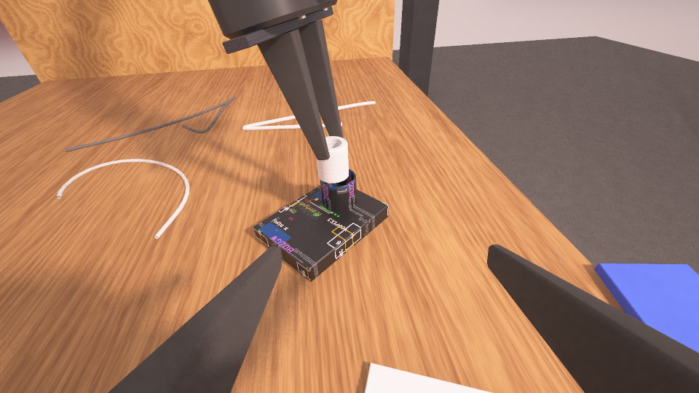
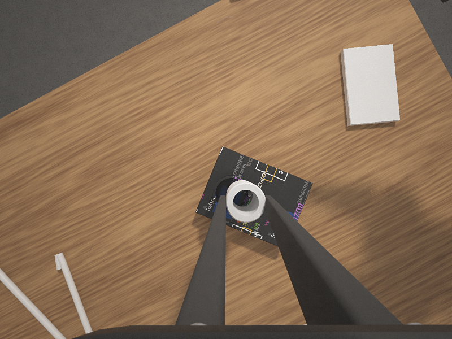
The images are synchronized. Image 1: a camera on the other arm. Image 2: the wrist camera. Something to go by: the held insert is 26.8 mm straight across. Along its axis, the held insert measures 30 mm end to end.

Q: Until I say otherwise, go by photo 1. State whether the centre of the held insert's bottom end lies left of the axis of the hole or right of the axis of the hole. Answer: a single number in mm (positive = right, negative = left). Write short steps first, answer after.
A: Leading end at [333, 174], hole at [337, 176]
Gap along the axis ≈ 8.0 mm
Pushed straight in, it lands at [334, 181]
Its miss has a component of 4.0 px left
Scale that way ≈ 1.11 px/mm
Offset = 4.0 / 1.11 = 3.6 mm
Final answer: -3.6

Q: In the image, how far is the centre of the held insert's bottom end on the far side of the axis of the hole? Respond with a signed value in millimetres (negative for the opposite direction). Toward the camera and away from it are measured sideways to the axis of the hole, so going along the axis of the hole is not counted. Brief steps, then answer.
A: Leading end at [333, 174], hole at [337, 176]
Gap along the axis ≈ 8.0 mm
Pushed straight in, it lands at [334, 181]
Its miss has a component of 4.8 px towards the camera
Scale that way ≈ 0.62 px/mm
Offset = 4.8 / 0.62 = 7.7 mm
Final answer: -7.7

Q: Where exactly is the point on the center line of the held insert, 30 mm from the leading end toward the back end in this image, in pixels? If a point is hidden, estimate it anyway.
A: [331, 143]

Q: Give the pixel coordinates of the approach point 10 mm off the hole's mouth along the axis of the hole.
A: [337, 167]

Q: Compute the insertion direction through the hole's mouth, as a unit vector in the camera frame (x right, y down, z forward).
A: [0.03, 0.78, 0.62]

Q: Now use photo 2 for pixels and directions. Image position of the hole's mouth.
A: [231, 194]

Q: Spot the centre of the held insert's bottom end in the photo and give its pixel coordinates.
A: [242, 196]

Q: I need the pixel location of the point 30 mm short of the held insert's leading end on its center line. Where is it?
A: [245, 202]

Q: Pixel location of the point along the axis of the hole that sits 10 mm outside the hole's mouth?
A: [231, 196]

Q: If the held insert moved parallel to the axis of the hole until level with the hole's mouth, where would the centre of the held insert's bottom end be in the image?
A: [241, 194]

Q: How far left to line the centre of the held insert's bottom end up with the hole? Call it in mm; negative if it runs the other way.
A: 8.6

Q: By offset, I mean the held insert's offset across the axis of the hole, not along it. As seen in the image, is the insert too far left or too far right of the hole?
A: Too far right
